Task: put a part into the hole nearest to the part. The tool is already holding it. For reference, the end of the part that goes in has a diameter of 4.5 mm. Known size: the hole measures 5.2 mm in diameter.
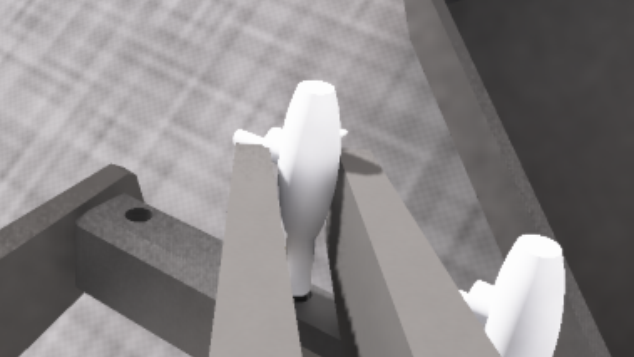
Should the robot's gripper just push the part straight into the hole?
Yes. It's lined up and straight, so slide it straight in.
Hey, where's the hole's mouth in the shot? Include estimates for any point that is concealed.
(295, 292)
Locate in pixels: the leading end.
(296, 287)
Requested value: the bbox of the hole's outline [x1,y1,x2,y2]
[279, 283, 311, 302]
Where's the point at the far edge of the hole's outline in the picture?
(296, 283)
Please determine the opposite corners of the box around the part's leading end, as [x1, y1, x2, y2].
[281, 279, 310, 296]
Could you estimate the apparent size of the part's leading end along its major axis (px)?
28 px
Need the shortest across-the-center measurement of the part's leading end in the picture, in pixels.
16 px
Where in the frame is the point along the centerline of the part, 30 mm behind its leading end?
(313, 115)
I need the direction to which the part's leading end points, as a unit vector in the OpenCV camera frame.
[-0.04, 0.93, 0.36]
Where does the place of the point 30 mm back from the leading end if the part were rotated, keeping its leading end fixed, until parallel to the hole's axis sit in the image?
(314, 115)
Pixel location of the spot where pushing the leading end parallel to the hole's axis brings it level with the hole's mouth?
(295, 292)
